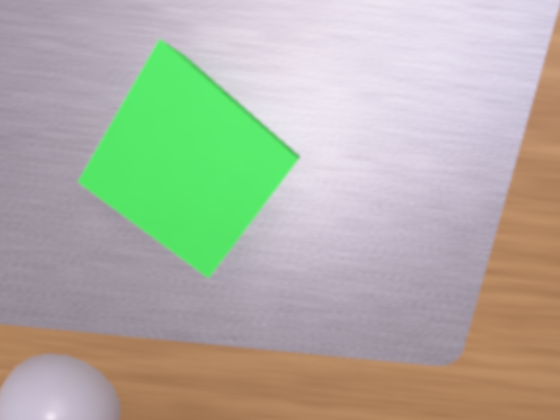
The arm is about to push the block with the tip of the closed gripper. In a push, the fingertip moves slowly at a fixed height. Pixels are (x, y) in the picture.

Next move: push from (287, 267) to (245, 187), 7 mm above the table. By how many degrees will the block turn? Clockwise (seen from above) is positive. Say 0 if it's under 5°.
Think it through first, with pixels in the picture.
In the picture, it goes mostly up.
The center of mass is at (196, 168). Projected to the push's height, it's at (202, 166).
The push's line passes right of the center of mass.
Pushing up, right of the center of mass, turns it counterclockwise.
Answer: -8
